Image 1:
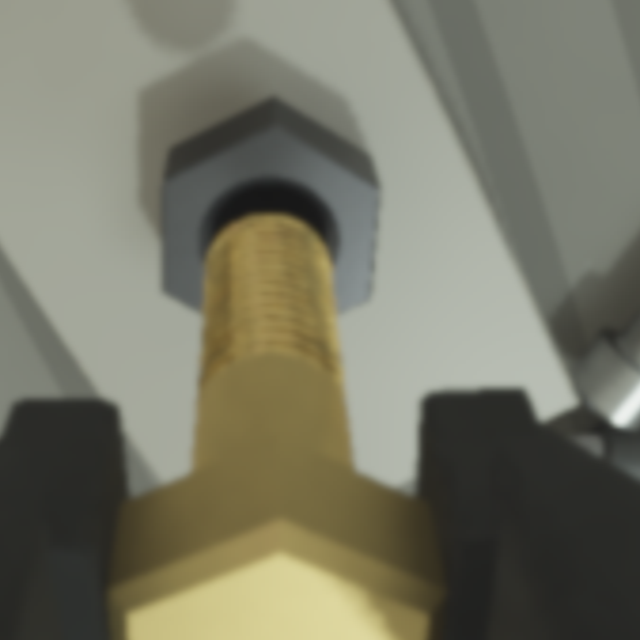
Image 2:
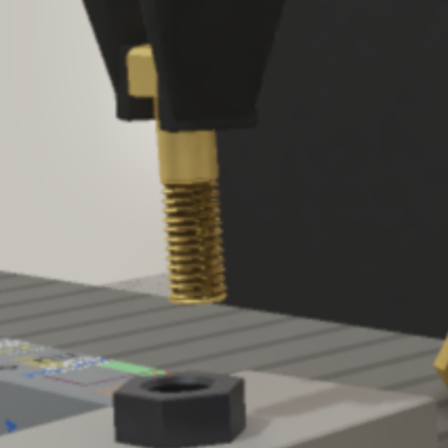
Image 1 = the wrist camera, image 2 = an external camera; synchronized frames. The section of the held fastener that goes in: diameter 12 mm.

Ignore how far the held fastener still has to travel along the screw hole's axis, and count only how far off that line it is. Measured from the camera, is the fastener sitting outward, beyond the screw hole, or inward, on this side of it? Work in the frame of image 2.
Outward
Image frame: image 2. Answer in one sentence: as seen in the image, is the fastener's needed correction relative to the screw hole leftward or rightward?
Its needed correction is leftward.
